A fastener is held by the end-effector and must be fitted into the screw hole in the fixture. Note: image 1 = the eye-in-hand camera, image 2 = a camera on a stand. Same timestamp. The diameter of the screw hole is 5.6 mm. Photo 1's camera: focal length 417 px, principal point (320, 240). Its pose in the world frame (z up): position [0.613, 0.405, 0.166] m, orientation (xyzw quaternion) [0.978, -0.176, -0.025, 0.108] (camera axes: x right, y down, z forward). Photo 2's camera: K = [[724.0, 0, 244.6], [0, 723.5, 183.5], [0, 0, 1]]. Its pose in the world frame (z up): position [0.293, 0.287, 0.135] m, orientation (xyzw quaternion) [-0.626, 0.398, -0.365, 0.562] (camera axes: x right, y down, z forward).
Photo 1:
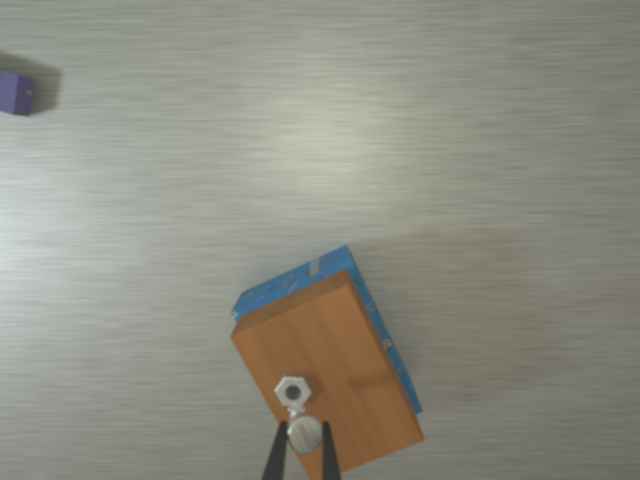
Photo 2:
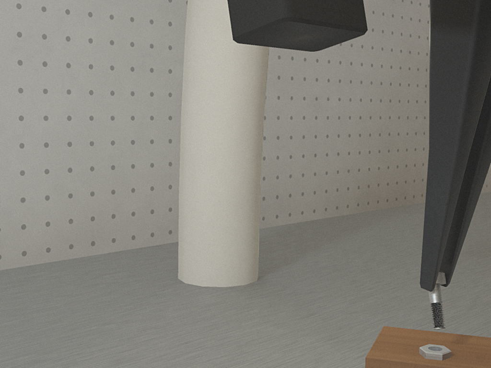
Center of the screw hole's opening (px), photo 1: (293, 392)
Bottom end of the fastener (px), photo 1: (296, 409)
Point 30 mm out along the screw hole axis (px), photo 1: (284, 459)
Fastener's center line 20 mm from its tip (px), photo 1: (305, 433)
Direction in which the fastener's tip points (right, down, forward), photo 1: [-0.17, 0.08, 0.98]
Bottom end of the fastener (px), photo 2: (439, 328)
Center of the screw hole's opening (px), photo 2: (435, 348)
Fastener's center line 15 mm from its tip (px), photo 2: (434, 290)
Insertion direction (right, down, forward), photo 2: [-0.01, 0.99, 0.10]
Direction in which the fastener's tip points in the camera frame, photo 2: [0.07, 0.97, -0.24]
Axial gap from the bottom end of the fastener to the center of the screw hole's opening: 7.8 mm
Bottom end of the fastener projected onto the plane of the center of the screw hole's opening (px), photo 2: (438, 348)
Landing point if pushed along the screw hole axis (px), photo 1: (297, 394)

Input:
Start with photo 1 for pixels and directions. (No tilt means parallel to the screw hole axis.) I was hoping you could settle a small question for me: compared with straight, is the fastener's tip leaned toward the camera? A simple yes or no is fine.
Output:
No

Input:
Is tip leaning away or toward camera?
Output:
away

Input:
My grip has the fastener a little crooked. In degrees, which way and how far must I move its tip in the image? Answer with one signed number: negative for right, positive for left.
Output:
-8°

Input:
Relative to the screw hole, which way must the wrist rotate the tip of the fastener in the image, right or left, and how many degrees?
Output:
Right, 8 degrees

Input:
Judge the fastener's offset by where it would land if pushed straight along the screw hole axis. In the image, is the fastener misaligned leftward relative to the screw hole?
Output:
No
